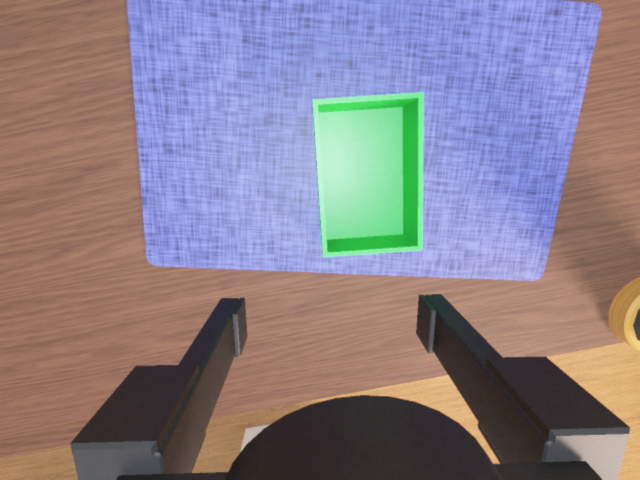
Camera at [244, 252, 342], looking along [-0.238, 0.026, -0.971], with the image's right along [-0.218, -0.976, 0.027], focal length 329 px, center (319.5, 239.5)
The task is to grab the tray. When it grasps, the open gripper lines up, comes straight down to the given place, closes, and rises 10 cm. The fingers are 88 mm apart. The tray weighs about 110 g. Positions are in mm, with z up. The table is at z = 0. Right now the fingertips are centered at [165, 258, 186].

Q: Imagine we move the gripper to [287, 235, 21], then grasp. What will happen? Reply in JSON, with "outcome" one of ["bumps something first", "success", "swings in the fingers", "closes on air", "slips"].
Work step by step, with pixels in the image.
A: Open fingertips: [269, 108] and [365, 107]
Their height above the table: 21 mm
Way in: a finger hits the tray at [386, 94].
Answer: {"outcome": "bumps something first"}
